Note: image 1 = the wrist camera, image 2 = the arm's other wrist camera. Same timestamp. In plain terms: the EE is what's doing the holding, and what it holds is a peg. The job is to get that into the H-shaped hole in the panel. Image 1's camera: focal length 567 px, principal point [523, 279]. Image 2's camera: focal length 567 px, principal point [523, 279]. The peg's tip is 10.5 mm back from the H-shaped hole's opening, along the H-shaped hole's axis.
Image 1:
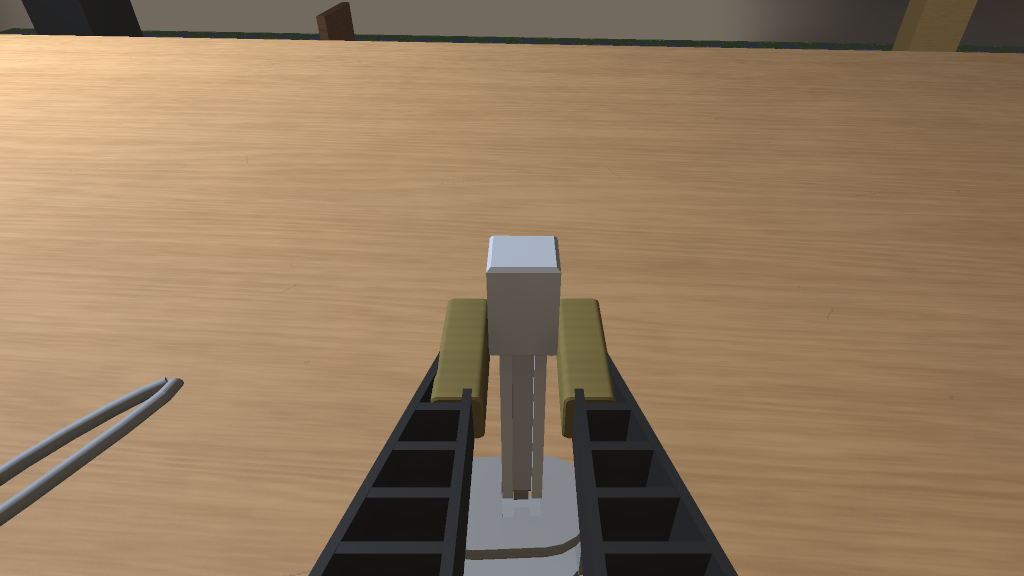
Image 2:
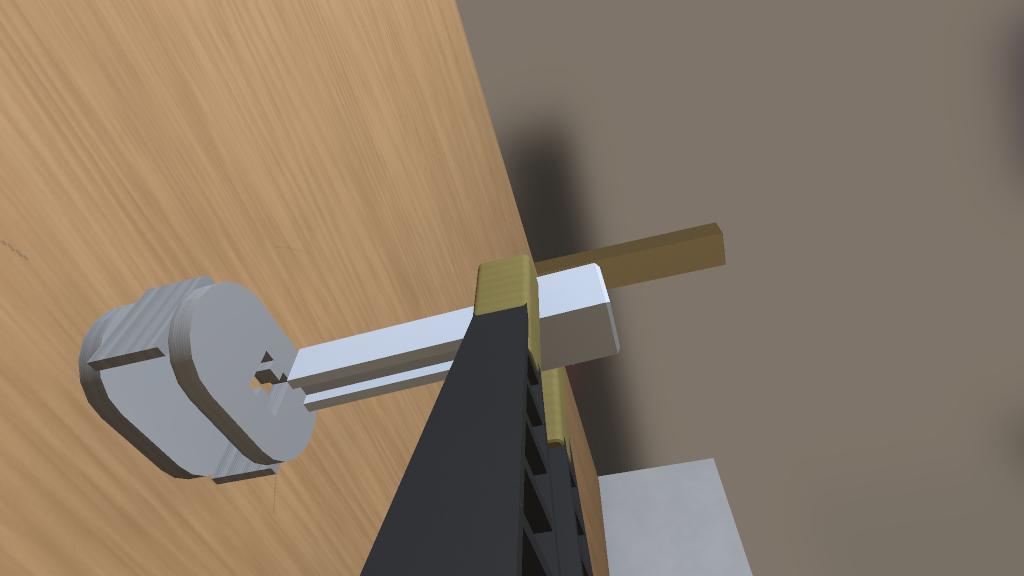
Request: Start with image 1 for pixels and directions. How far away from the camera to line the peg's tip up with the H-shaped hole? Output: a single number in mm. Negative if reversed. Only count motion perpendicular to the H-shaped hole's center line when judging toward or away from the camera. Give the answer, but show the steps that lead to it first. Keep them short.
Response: Image 1: leading end at [522, 482], H-shaped hole at [521, 498]
Image 2: leading end at [304, 380], H-shaped hole at [270, 383]
Let g be the gap along the axis, d the offset away from image 1's camera, and s the offset to the right in image 1
s ≈ 0.3 mm
In image 1 it looks 4.8 mm out along the axis: 0.55 g + 0.84 d = 4.8
In image 2 it looks 8.3 mm out along the axis: 0.83 g + 0.43 d + 0.36 s = 8.3
Solving: g = 10.5 mm, d = -1.1 mm
Answer: 1.1
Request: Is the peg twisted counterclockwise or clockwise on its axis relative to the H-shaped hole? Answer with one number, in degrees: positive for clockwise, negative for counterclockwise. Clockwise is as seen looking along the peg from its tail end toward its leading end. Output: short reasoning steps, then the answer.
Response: Across its leading end, its midline runs from [503, 482] to [541, 482]
Matched to the H-shaped hole, that would run from [503, 482] to [541, 481]
So it's rolled about 2° clockwise
Answer: 2
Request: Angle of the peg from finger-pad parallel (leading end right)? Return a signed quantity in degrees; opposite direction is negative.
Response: 0
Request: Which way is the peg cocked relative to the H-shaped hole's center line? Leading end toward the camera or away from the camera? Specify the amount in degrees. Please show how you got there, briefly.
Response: Leading end at [522, 482]
50 mm back along its center line: [523, 362]
If it were straight, that would be at [522, 370]
The difference has a component of 7.5 px away from the camera
At about 2.61 px/mm, that's 7.5 / 2.61 = 2.9 mm
Its tail end leans asin(2.9 / 50) = 3° that way, so its leading end points toward the camera
Answer: Toward, 3 deg
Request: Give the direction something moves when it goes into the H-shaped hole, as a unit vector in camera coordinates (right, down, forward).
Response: [0.00, 0.81, 0.58]
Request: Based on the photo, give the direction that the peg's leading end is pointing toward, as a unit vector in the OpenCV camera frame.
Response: [-0.01, 0.84, 0.54]
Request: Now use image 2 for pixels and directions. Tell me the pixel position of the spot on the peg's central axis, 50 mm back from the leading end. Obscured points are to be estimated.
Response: [479, 338]
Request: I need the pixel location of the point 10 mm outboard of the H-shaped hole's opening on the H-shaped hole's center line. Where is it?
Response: [303, 376]
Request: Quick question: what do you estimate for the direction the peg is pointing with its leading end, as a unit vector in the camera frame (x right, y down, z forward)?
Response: [-0.97, 0.24, 0.10]
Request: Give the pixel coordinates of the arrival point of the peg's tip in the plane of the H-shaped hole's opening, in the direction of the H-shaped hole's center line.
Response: [269, 387]
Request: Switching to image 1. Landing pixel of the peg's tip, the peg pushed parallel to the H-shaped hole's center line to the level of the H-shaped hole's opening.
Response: [522, 501]
